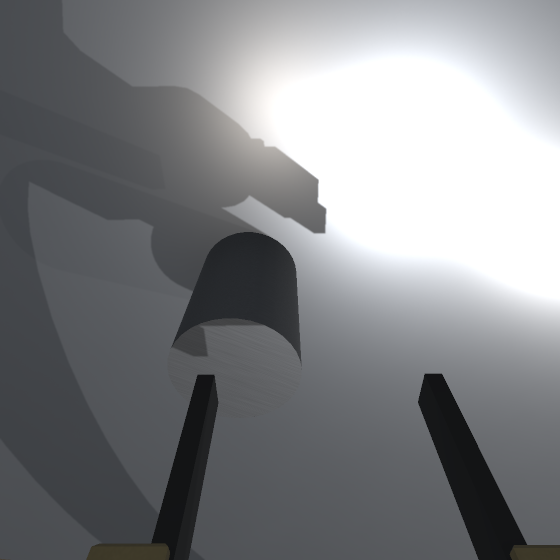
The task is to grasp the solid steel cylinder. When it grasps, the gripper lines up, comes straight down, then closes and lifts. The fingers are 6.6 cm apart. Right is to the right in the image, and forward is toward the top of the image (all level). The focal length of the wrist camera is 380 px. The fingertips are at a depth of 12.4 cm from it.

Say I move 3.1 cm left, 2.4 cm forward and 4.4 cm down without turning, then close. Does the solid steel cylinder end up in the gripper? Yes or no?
No
